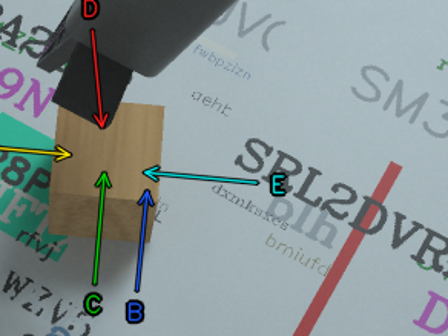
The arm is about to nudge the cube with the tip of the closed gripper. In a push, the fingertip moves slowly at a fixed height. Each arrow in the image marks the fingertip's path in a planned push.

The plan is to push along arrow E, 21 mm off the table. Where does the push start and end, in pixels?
From (256, 182) to (145, 172)

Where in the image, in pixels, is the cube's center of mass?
(105, 171)

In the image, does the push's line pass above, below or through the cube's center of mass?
Through it

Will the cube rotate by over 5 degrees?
No.
